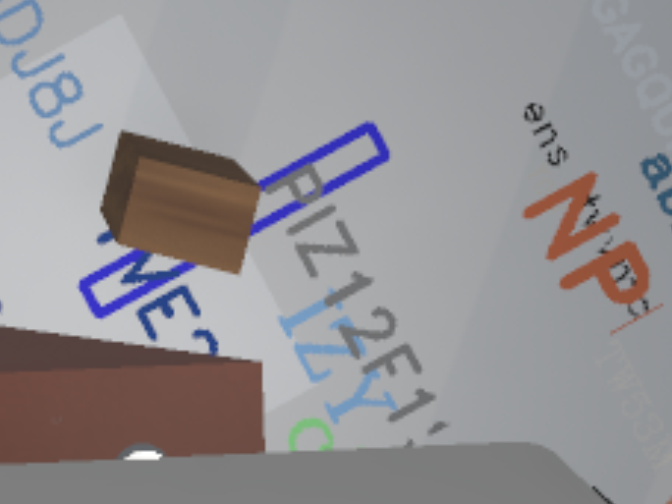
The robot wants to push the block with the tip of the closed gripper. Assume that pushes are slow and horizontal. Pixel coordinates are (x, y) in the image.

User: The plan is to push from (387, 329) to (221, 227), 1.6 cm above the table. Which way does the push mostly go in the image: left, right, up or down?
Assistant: left

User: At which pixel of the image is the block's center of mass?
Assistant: (177, 199)

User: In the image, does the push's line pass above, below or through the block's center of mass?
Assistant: Through it

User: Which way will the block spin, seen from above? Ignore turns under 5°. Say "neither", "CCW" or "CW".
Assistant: neither
